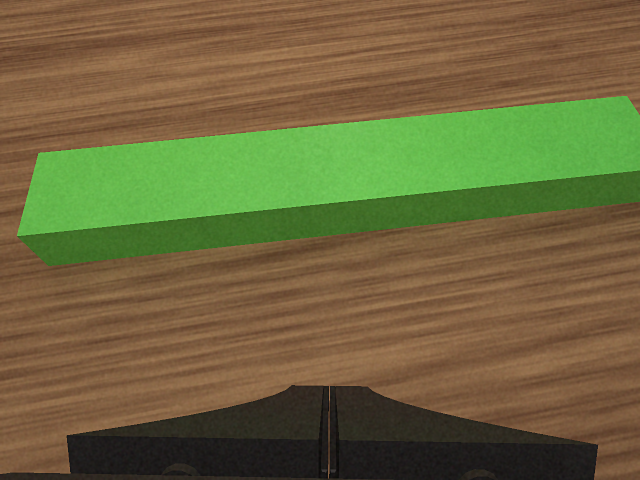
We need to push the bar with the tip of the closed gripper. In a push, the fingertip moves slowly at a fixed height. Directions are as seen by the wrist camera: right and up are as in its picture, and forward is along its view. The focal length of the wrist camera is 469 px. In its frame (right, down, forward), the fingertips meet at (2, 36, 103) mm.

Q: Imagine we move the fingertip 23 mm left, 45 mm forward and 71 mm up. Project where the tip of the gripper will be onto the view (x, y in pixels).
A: (253, 126)

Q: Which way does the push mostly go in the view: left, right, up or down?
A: up

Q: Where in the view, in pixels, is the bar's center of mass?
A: (348, 177)

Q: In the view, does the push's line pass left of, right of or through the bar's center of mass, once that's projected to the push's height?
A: Left of it

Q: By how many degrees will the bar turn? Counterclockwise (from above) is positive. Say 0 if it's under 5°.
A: -24
